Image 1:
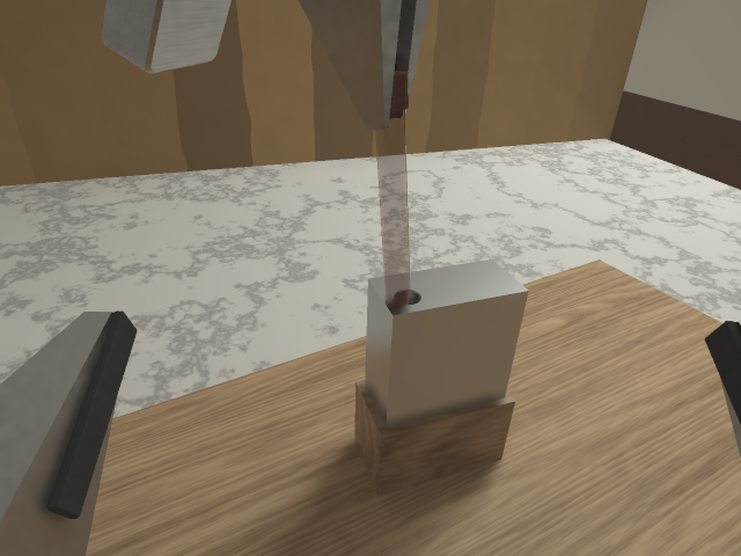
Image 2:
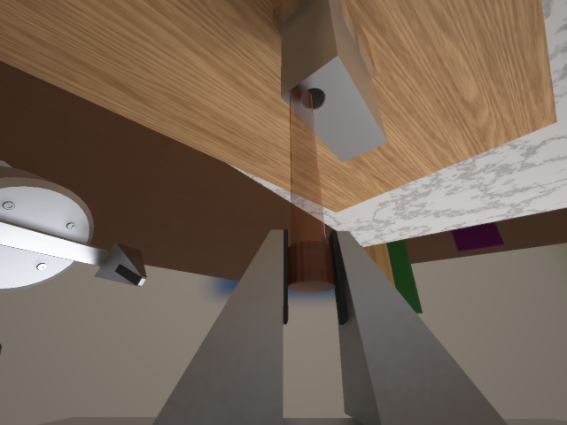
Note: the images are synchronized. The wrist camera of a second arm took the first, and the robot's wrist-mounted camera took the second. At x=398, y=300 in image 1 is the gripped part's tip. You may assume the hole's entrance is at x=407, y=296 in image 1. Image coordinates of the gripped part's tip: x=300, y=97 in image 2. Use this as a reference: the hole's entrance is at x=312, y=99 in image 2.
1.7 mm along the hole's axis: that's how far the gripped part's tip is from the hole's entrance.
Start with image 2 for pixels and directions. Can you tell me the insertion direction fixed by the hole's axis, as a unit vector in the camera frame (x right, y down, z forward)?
[0.00, -0.90, 0.44]

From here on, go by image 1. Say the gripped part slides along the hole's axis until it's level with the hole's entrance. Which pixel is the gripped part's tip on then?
x=398, y=303

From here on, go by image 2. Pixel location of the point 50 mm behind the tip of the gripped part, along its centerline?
x=304, y=165

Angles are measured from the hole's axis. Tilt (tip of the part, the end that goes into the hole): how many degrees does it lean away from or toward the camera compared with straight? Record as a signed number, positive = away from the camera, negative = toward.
6°

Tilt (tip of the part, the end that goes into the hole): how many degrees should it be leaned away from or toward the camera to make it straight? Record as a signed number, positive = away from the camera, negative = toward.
-6°

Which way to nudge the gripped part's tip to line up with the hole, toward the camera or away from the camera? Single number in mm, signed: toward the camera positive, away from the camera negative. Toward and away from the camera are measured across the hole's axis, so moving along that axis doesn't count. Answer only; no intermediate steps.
-3.4

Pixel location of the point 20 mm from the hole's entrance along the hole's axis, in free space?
x=315, y=125

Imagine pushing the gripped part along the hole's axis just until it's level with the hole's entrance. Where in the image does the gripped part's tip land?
x=300, y=95

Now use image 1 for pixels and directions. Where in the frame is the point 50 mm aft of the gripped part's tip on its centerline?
x=393, y=202

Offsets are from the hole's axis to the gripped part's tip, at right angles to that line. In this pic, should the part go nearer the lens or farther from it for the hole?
Farther

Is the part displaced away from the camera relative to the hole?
No
